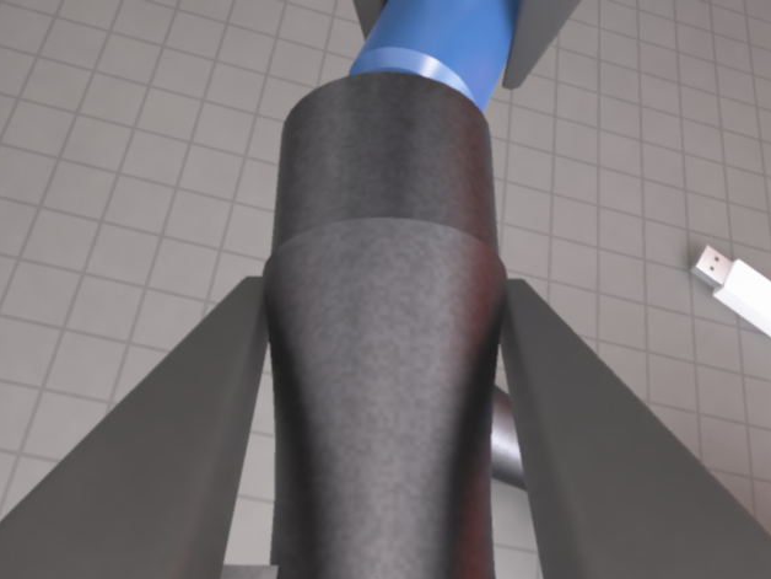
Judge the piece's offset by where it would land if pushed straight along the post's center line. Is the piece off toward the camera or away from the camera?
toward the camera
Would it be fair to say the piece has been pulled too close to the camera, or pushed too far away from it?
pulled
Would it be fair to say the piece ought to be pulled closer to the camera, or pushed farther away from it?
pushed
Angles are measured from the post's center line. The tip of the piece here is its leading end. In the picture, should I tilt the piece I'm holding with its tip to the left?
No
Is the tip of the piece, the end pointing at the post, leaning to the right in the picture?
No
